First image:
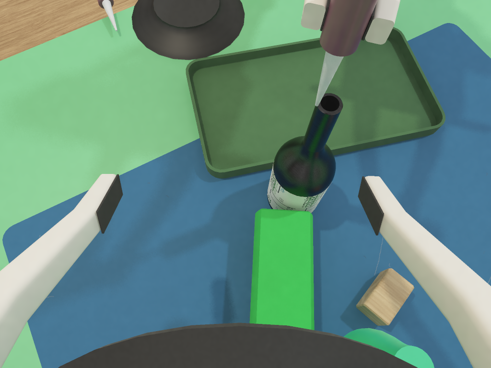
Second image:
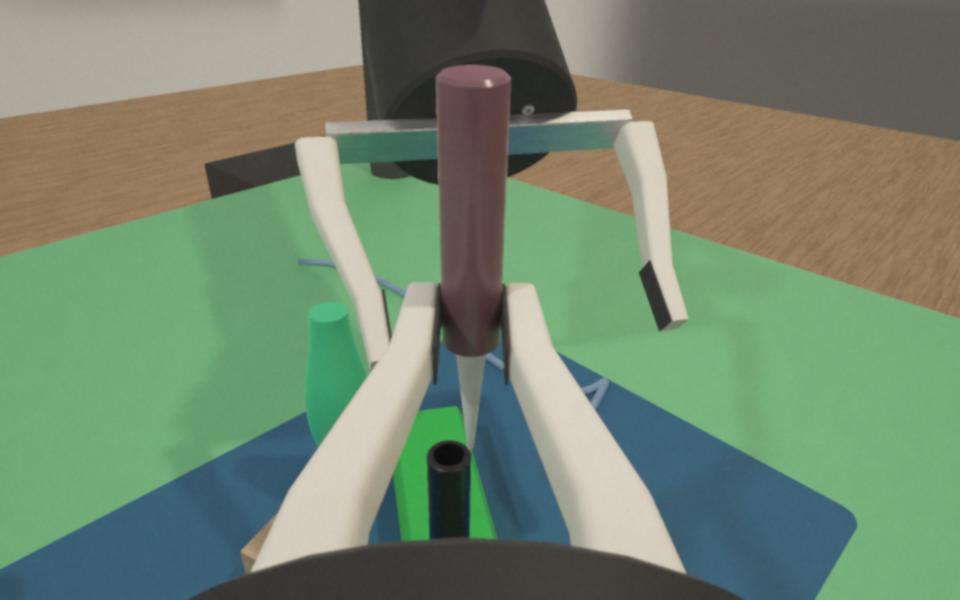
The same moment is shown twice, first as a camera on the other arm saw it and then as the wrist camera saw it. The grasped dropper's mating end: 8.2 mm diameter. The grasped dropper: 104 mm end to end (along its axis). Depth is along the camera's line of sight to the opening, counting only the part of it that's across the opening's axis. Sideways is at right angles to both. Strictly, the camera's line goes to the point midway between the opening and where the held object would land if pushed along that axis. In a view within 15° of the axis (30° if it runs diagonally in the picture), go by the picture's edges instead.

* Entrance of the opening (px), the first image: (330, 103)
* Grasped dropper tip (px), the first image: (316, 104)
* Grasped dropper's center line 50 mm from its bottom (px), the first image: (347, 16)
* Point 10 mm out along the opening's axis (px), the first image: (335, 90)
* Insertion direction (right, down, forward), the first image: [-0.02, 0.38, 0.93]
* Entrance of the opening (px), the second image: (448, 454)
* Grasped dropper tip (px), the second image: (470, 447)
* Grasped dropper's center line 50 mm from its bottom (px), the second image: (471, 301)
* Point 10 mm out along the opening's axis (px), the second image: (448, 427)
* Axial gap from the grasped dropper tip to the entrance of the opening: 0.2 mm
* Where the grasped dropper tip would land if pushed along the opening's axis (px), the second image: (470, 447)
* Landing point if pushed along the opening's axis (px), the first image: (316, 105)

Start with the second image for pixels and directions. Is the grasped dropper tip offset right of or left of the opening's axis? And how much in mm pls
Right, 6.1 mm

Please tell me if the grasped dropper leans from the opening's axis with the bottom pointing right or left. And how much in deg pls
0°

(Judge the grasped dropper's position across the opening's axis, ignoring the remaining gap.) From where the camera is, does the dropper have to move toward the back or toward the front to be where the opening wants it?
front

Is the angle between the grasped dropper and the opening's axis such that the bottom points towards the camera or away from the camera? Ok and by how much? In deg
Away, 3°

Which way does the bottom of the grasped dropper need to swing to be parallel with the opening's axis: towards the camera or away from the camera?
Towards
